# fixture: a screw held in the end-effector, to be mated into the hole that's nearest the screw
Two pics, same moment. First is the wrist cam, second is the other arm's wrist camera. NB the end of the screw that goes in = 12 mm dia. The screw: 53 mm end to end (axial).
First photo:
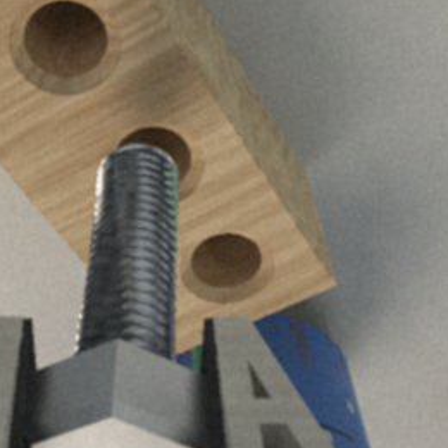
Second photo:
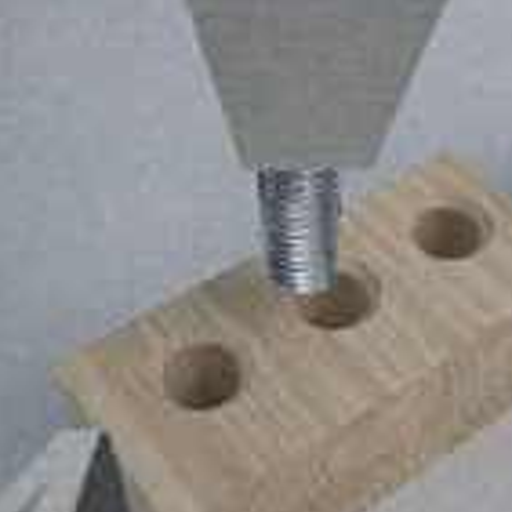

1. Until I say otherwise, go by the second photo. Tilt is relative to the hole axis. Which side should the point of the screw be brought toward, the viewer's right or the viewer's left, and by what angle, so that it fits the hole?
The viewer's right, 2°
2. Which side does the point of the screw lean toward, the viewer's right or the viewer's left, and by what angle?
The viewer's left, 2°
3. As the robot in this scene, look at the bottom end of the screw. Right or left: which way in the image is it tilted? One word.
left
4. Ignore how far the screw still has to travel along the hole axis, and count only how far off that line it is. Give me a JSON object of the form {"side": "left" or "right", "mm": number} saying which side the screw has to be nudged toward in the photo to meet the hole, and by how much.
{"side": "right", "mm": 4.9}
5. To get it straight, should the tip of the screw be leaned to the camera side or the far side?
Lean it 3° to the camera side.
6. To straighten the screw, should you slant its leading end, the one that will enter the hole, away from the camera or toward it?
toward
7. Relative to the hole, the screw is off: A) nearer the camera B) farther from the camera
A
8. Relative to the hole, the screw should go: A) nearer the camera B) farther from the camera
B
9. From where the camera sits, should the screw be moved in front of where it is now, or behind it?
behind
